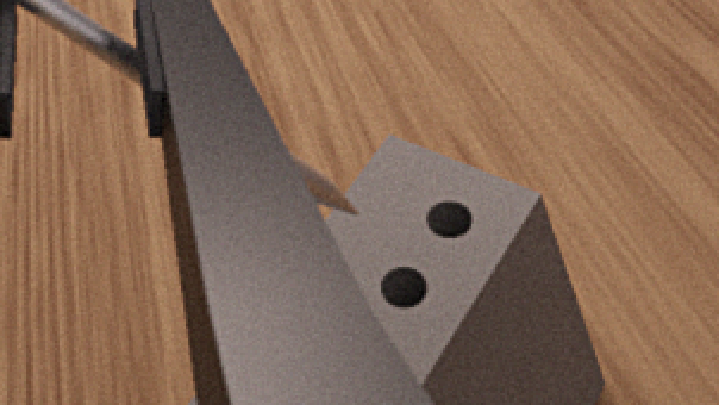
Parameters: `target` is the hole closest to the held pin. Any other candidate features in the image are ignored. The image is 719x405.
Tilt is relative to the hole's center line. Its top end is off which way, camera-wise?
Away from the camera.
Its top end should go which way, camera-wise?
Toward the camera.
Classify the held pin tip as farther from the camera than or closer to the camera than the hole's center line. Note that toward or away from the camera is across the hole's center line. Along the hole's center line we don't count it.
farther
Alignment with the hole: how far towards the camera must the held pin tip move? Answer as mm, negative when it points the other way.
1
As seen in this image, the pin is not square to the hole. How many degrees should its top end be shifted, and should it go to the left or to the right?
29.1 degrees, to the right
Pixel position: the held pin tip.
[357, 213]
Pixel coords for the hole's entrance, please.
[403, 287]
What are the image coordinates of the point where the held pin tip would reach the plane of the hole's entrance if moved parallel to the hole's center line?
[390, 281]
